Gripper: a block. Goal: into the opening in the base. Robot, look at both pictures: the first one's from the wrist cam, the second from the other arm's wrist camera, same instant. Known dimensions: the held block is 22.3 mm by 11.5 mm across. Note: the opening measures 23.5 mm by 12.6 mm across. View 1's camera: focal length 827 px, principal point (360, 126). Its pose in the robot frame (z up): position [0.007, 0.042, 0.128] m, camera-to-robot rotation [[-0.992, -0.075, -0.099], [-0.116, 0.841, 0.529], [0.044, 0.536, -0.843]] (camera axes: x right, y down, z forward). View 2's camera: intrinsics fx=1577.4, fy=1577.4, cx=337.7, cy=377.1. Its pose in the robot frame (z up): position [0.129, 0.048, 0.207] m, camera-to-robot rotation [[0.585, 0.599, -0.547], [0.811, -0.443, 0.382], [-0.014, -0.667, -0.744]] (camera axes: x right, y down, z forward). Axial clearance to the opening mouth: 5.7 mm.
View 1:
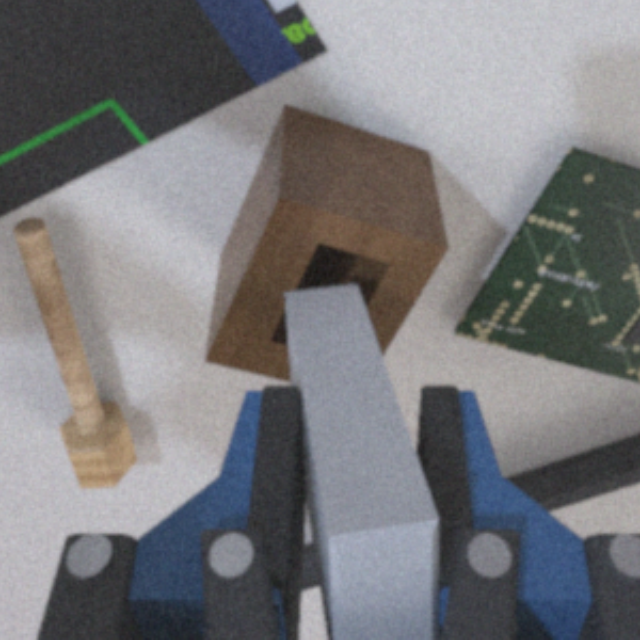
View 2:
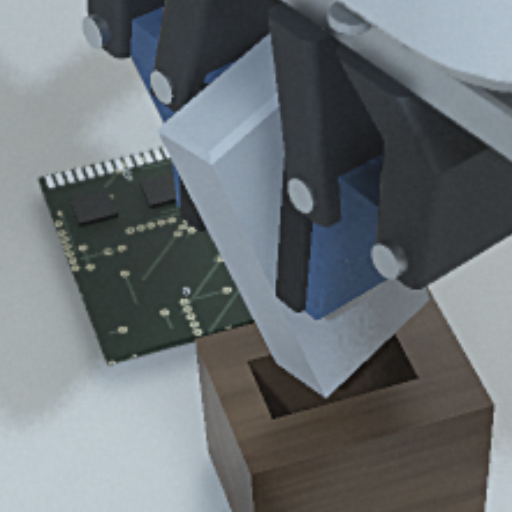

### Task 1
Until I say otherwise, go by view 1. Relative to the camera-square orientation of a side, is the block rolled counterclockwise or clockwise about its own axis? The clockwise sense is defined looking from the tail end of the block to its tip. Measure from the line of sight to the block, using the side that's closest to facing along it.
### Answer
clockwise
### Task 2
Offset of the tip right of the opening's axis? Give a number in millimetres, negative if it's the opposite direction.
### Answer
-1
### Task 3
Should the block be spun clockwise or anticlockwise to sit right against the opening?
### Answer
clockwise
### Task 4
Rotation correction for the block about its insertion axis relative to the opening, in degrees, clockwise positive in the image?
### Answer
+23
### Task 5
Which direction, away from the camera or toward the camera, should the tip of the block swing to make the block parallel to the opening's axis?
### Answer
toward
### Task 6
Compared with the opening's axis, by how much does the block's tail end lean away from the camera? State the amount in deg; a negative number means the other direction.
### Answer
-14
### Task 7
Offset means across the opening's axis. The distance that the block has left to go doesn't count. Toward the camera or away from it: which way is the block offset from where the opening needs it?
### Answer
Away
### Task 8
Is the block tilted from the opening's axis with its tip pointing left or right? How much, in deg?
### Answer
left, 7 degrees
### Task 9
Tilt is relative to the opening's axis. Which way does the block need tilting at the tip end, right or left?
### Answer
Right
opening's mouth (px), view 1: (328, 303)
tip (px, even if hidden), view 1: (323, 345)
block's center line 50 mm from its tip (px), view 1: (385, 607)
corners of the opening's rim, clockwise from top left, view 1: (318, 242), (391, 263), (337, 358), (269, 341)
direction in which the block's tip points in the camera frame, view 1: [-0.17, -0.31, 0.93]
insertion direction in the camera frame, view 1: [-0.04, -0.54, 0.84]
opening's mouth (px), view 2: (332, 369)
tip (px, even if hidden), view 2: (354, 335)
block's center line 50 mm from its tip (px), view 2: (248, 94)
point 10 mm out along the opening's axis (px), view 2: (331, 324)
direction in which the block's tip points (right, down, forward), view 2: [0.28, 0.59, 0.76]
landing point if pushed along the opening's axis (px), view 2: (355, 360)
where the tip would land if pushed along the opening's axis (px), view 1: (323, 320)
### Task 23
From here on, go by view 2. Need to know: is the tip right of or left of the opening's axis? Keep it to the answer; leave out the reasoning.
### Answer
right
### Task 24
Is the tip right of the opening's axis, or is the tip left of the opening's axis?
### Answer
right
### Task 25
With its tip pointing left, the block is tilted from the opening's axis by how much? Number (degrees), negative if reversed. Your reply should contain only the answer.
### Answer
-15
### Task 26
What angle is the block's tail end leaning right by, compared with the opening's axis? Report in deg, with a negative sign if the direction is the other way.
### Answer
-15
